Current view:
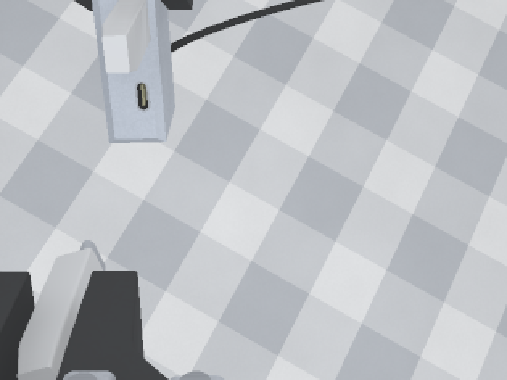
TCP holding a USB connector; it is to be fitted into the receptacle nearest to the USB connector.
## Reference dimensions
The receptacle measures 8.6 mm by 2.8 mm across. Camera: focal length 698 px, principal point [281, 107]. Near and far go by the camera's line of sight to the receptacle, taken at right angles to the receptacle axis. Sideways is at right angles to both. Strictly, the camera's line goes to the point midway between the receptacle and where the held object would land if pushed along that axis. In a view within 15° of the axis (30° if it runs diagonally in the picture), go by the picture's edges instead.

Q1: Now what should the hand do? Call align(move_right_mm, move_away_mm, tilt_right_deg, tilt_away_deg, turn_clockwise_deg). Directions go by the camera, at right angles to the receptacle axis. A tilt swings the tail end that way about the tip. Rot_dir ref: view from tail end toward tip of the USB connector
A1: align(-2.1, -6.1, 0, 0, 17)
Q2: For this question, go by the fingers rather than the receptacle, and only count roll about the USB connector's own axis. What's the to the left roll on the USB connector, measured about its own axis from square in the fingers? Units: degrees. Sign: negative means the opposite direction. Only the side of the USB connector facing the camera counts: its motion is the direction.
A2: +19
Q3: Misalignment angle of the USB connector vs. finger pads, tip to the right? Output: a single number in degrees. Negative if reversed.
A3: 0
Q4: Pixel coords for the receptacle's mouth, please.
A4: [142, 96]
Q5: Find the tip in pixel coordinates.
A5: [94, 255]
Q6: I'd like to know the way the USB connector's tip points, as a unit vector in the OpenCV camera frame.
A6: [-0.04, -0.40, 0.92]
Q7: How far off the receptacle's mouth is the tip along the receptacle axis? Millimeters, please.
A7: 70.0 mm
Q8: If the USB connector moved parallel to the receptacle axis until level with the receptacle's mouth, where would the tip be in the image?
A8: [143, 116]
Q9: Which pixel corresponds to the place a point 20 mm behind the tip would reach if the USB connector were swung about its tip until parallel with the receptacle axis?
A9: [71, 320]
